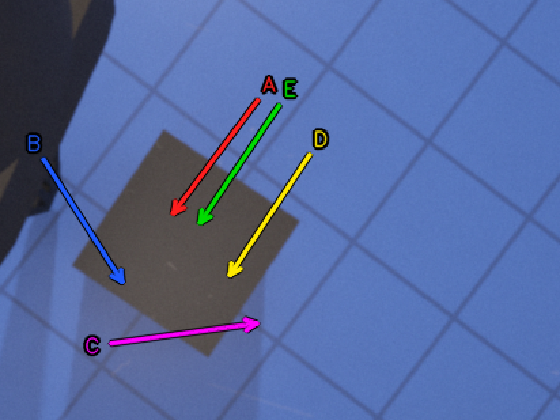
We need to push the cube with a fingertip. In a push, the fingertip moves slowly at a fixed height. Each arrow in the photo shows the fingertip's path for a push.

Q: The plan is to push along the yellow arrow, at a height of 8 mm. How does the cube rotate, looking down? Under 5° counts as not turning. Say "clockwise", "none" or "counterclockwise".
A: clockwise
